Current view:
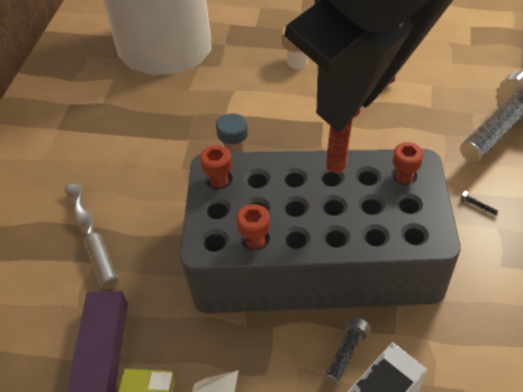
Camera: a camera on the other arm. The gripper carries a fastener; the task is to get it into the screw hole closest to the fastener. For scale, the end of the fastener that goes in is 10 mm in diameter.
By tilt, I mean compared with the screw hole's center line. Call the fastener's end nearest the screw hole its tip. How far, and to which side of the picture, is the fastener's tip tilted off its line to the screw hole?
3.3° to the left

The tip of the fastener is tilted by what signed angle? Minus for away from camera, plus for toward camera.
+5.6°
